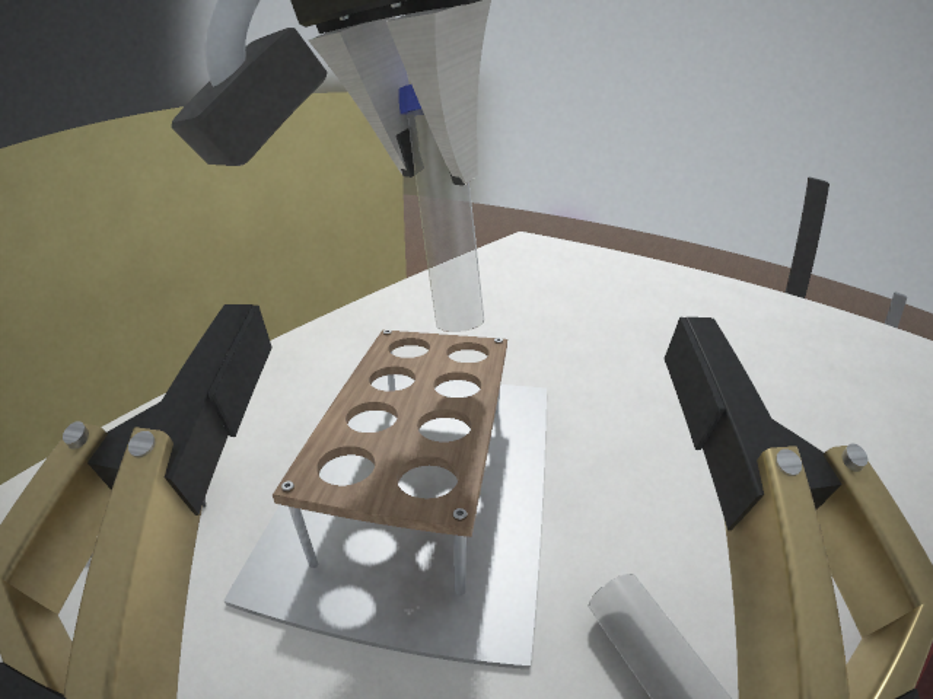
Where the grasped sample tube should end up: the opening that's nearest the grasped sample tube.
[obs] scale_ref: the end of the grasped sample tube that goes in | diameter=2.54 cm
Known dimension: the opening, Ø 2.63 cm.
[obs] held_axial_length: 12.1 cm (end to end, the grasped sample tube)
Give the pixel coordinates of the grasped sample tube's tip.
[460, 324]
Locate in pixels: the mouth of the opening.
[457, 384]
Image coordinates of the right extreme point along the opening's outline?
[481, 384]
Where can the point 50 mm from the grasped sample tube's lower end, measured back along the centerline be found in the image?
[448, 228]
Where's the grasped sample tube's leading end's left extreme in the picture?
[438, 326]
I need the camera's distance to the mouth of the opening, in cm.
26.6 cm
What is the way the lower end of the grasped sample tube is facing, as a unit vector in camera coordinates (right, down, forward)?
[0.12, 0.92, 0.37]
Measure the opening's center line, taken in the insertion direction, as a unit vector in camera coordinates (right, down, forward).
[-0.01, 0.88, 0.47]
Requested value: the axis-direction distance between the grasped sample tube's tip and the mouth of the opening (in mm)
35 mm
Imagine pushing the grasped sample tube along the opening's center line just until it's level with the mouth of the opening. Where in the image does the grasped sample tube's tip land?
[460, 381]
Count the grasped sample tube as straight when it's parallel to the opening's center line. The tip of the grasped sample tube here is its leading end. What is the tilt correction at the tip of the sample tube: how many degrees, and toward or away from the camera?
7° away from the camera
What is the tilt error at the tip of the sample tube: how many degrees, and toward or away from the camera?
7° toward the camera
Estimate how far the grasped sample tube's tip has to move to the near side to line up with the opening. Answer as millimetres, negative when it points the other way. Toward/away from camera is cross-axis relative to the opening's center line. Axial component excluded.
3
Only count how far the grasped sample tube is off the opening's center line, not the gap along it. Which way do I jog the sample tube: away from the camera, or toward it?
toward
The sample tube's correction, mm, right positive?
-2 mm
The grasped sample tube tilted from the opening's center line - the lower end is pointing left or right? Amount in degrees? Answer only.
right, 7°
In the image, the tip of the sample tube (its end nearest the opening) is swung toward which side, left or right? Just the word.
right
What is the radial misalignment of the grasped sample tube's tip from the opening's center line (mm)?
4 mm
